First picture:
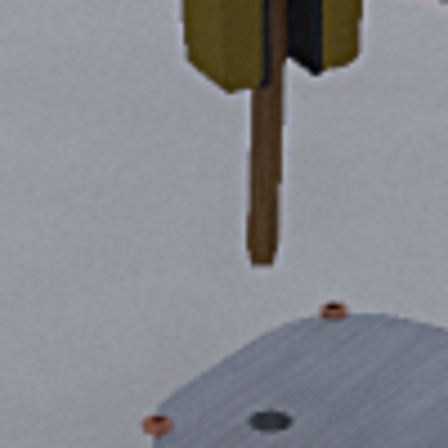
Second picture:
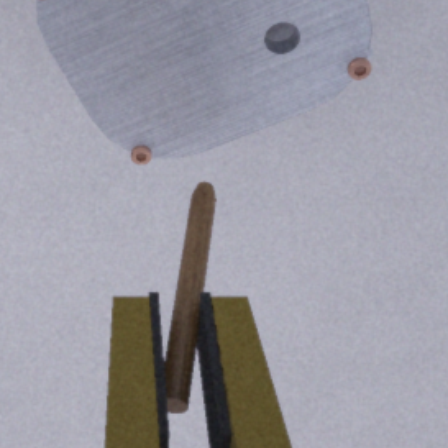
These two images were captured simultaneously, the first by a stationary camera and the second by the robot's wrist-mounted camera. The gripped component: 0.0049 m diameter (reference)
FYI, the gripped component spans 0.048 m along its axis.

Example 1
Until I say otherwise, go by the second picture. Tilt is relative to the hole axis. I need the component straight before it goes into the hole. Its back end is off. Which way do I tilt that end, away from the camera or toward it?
Toward the camera.

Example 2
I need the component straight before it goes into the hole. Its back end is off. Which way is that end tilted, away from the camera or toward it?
Away from the camera.

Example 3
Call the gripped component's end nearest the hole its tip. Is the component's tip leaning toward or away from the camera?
It's leaning toward the camera.

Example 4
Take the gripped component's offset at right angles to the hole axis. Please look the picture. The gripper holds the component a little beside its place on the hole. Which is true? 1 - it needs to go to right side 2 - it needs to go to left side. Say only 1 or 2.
1

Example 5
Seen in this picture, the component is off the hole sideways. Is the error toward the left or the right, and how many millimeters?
Toward the left, 19.0 mm

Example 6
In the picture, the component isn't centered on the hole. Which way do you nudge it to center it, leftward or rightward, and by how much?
Rightward, 19.0 mm

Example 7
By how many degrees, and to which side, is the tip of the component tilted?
11° to the right

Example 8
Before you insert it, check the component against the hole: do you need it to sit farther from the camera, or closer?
Closer

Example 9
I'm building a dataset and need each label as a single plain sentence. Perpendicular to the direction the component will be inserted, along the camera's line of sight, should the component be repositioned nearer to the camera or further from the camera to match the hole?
It should be repositioned nearer to the camera.
